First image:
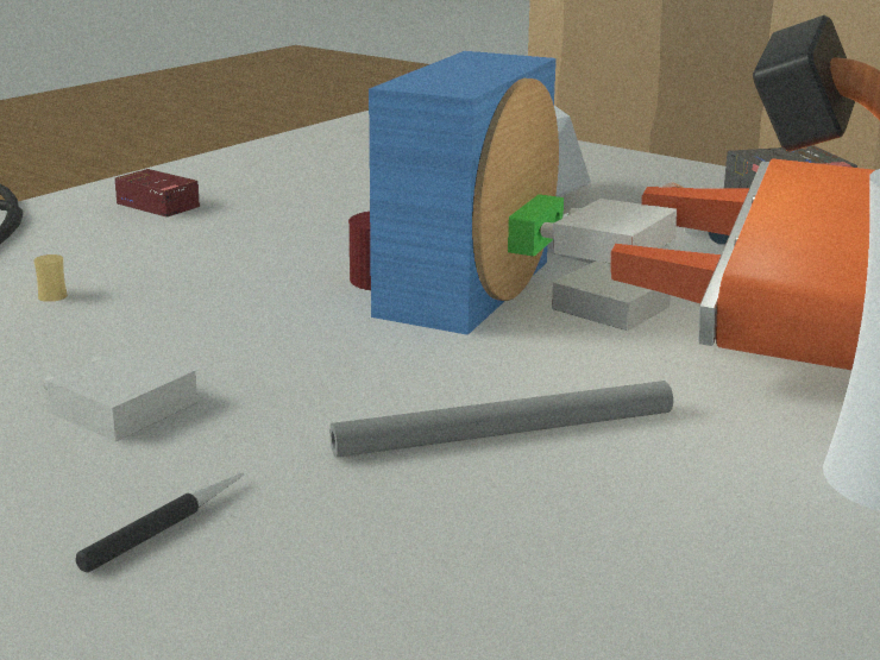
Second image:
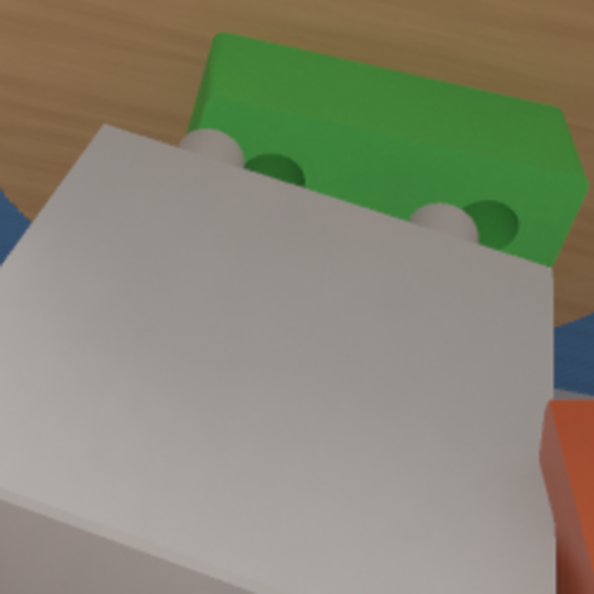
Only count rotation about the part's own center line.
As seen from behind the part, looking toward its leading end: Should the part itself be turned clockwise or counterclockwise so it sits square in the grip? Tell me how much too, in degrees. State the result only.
13.2° counterclockwise
